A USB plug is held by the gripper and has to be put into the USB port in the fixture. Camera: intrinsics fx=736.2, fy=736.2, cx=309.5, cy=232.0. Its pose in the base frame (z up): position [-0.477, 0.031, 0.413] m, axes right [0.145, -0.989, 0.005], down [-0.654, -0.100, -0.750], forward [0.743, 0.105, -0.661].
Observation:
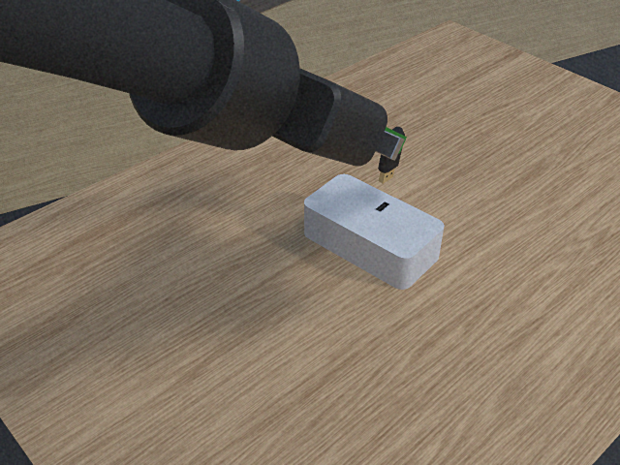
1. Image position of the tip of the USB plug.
(385, 179)
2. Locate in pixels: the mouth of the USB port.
(382, 206)
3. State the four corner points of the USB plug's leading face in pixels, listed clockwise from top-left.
(378, 181), (388, 174), (393, 177), (382, 184)
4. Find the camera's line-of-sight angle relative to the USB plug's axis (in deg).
50.0°
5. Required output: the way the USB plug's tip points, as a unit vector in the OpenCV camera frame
[-0.09, 0.70, 0.71]
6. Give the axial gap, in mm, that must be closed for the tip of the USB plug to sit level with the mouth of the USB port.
28.0 mm
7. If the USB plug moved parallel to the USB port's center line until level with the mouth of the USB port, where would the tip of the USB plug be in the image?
(383, 208)
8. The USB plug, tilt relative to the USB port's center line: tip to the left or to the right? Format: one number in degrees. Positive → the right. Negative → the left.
-5.0
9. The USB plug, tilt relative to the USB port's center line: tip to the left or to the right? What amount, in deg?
left, 5.0°
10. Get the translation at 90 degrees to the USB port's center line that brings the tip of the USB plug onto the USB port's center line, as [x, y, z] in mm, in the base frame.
[1.9, 0.5, 0.0]
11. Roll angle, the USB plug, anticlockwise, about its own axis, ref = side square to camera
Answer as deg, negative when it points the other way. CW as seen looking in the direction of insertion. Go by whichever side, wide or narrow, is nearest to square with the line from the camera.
-32.8
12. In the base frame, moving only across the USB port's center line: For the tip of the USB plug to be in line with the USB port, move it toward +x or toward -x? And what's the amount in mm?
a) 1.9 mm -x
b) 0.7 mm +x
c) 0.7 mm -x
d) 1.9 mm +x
d
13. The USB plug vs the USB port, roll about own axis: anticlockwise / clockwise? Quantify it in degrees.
clockwise, 4.3°
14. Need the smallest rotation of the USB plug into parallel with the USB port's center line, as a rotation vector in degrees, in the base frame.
[-5, 3, 0]
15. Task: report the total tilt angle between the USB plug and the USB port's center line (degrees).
6.0°
